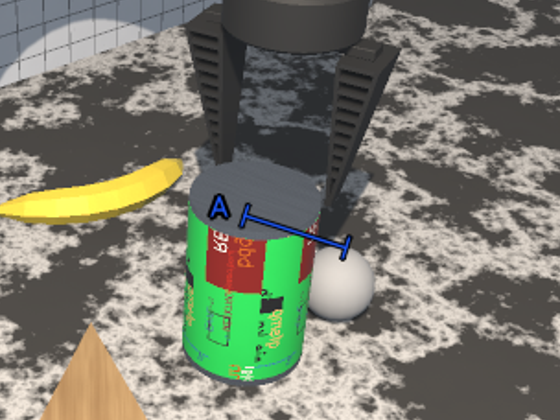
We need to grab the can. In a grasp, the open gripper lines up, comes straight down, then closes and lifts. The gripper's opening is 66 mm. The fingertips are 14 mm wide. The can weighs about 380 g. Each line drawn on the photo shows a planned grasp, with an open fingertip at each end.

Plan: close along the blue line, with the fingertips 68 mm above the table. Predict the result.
A finger hits the can on the way in.
